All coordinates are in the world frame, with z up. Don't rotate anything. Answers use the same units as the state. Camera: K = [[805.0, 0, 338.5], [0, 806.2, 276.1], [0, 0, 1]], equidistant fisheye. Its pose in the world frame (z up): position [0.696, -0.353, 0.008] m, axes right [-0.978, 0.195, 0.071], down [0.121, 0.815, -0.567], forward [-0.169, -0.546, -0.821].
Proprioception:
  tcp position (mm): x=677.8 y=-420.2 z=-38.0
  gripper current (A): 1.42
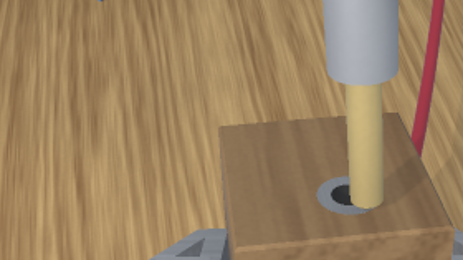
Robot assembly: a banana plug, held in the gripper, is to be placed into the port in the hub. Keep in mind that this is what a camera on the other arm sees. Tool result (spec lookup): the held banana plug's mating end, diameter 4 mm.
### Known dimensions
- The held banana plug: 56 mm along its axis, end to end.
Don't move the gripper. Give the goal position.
x=677.8 y=-420.2 z=-38.0

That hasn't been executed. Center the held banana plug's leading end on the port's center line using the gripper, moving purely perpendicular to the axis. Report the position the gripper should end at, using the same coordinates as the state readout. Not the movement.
x=679.2 y=-423.5 z=-38.8

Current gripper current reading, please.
1.42 A
